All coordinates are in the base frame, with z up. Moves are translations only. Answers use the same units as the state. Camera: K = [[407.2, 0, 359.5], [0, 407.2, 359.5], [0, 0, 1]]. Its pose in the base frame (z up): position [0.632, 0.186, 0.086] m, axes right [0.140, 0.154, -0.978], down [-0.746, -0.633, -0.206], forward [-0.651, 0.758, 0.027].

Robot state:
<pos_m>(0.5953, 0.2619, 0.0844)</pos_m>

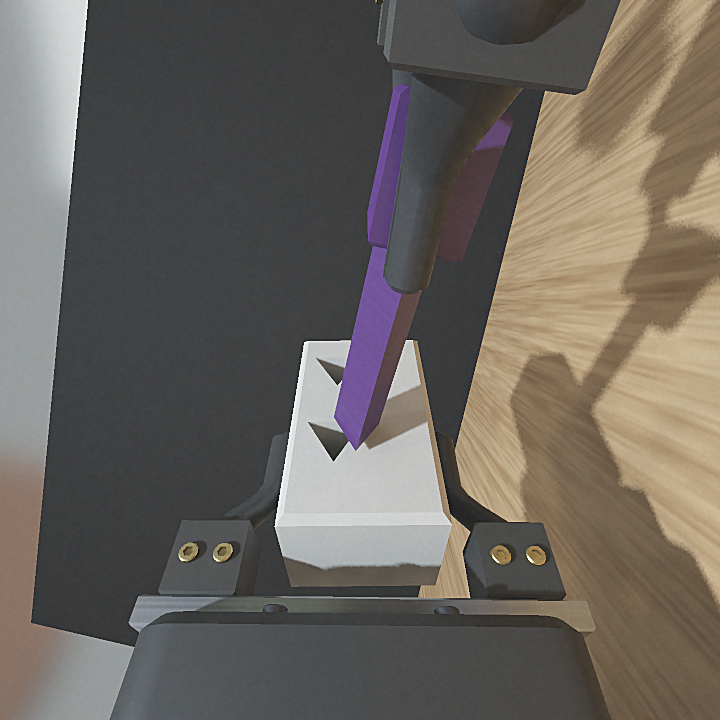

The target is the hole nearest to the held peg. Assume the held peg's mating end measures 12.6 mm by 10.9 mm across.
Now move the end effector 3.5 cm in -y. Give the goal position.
(0.5953, 0.2269, 0.0844)
